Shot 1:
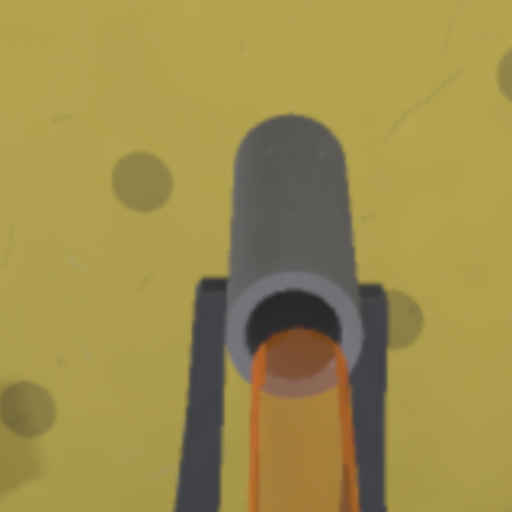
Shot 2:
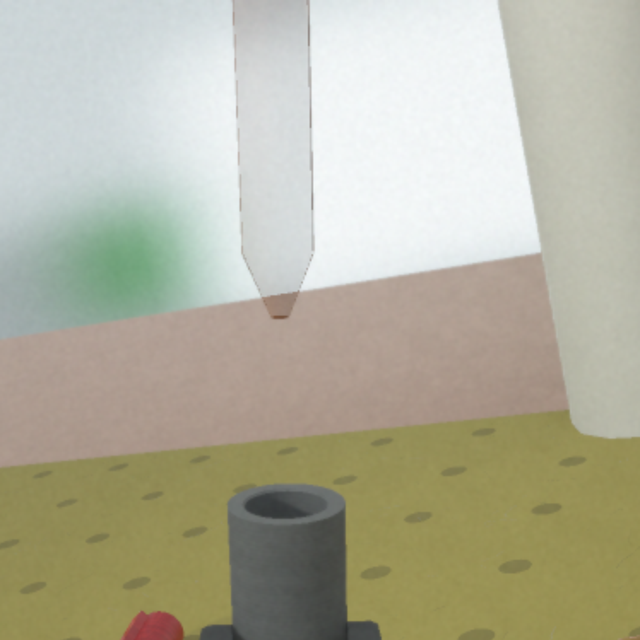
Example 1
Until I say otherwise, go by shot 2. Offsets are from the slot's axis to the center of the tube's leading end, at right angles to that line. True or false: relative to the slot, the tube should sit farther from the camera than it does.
False
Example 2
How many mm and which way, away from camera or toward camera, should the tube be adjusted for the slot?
8.6 mm toward the camera.
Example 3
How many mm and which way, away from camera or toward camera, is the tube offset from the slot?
8.6 mm away from the camera.
